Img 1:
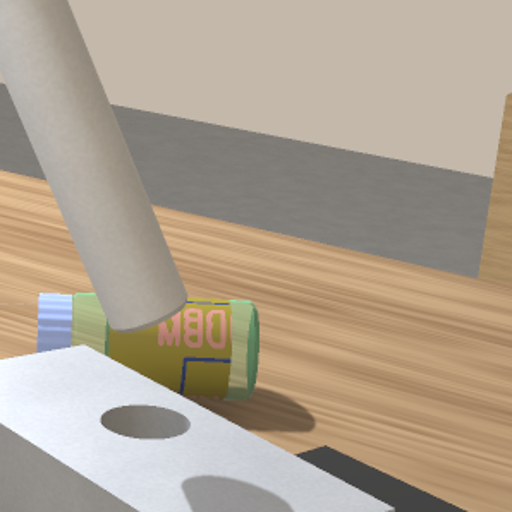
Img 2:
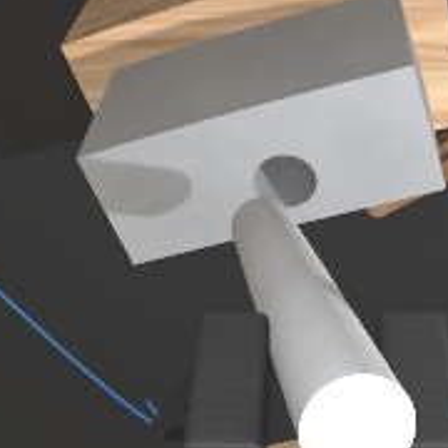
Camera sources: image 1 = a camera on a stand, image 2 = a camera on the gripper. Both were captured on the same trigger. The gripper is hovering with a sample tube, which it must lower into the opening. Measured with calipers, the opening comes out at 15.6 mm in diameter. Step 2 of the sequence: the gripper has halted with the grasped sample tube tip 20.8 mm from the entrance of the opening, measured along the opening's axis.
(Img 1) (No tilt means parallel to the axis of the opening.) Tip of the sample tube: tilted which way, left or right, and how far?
26° to the right
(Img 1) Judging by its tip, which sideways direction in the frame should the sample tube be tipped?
Left
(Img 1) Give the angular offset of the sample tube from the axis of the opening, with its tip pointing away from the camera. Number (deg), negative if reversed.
-1
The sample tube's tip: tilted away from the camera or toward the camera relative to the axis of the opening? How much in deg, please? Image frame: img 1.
toward, 1°
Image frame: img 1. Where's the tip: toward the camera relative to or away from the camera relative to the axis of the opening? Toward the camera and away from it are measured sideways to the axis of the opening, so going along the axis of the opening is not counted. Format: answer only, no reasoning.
toward
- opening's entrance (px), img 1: (145, 421)
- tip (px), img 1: (151, 315)
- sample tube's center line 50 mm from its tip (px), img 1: (28, 23)
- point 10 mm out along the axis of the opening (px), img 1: (149, 367)
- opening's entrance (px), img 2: (285, 181)
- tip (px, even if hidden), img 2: (261, 225)
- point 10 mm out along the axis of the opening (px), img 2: (283, 205)
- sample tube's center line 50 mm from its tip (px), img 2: (292, 290)
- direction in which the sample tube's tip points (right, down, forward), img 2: [-0.17, -0.30, 0.94]
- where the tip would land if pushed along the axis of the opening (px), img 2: (266, 174)
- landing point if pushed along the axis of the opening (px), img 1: (143, 432)
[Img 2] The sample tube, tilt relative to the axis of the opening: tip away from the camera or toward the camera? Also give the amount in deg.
away, 25°
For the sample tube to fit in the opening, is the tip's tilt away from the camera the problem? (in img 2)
Yes
